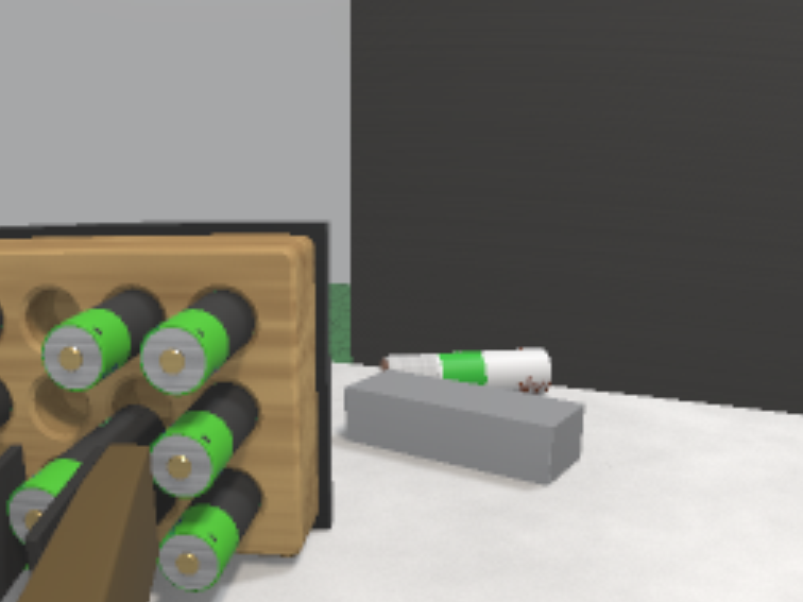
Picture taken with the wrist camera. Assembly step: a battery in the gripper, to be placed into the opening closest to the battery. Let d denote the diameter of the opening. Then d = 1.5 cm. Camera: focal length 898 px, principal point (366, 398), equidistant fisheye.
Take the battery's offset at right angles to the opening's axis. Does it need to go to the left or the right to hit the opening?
left

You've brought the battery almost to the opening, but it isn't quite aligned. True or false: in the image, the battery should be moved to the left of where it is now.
True

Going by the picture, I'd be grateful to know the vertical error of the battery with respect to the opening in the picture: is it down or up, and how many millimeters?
Down, 4.0 mm
